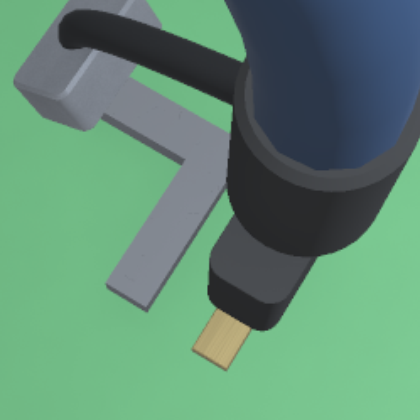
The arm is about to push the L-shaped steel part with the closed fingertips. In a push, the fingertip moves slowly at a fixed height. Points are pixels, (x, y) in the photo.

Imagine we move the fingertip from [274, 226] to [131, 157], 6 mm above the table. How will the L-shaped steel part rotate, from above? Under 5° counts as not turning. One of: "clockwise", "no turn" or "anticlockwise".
no turn
